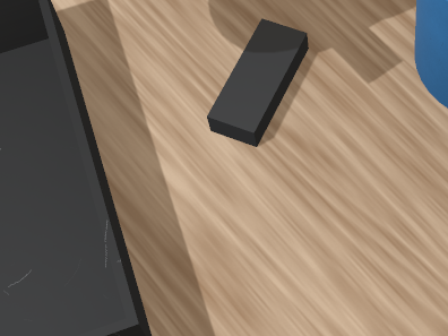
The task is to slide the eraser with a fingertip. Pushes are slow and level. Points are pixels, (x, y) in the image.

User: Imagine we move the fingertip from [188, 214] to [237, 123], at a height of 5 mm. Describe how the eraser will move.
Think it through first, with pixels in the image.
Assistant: In the image, it goes mostly up.
The center of mass is at [259, 81].
The push's line passes through the center of mass.
Pushing up, through the center of mass, slides it with almost no turn.
Answer: It slides along with almost no turn.
